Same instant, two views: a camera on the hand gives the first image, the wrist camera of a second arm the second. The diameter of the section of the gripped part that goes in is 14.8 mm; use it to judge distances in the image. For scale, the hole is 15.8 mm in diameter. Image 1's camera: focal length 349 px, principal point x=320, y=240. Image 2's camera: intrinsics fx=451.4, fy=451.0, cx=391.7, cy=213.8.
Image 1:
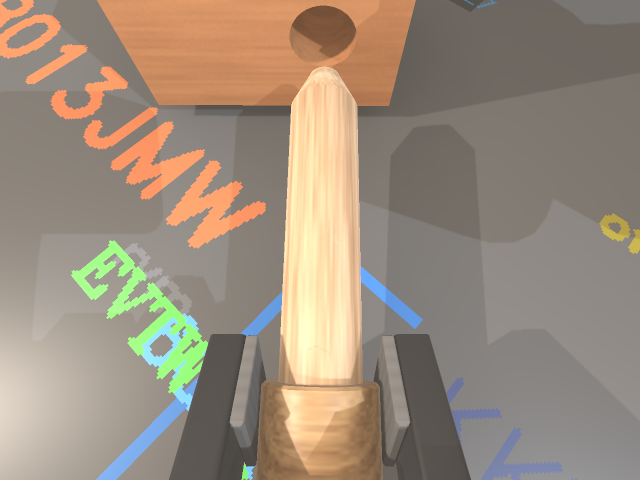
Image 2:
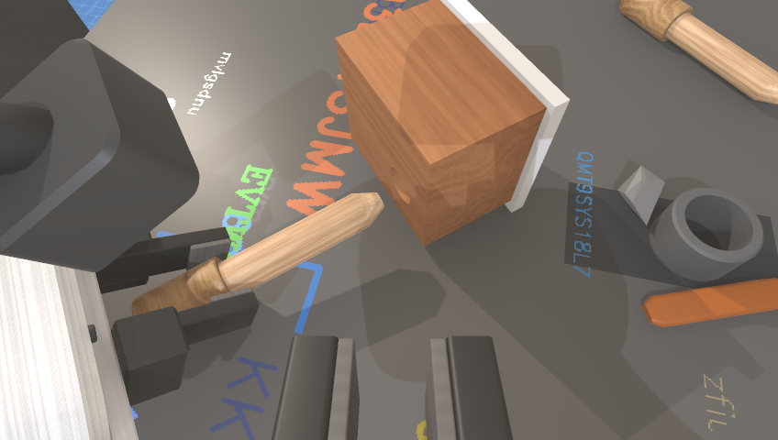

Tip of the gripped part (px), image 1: x=324, y=77
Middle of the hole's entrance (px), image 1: x=323, y=38
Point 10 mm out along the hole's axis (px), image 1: x=322, y=70
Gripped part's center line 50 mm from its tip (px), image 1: x=321, y=293
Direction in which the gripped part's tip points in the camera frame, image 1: [0.01, -0.95, 0.30]
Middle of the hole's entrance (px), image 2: x=400, y=185
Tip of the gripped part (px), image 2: x=380, y=199
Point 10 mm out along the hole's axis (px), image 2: x=378, y=196
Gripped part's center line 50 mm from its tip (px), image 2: x=266, y=260
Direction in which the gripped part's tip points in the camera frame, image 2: [0.87, -0.47, 0.15]
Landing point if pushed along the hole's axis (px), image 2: x=400, y=189
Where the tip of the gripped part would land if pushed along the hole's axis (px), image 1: x=324, y=48

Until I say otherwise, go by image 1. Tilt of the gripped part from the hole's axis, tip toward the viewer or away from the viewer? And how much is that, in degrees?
Toward, 4.1°

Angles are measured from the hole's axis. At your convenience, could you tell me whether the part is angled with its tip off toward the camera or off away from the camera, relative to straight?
Toward

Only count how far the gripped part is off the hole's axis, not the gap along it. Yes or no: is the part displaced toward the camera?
No

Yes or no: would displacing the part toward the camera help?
Yes

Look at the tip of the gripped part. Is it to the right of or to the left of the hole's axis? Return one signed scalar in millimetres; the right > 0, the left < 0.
0.4
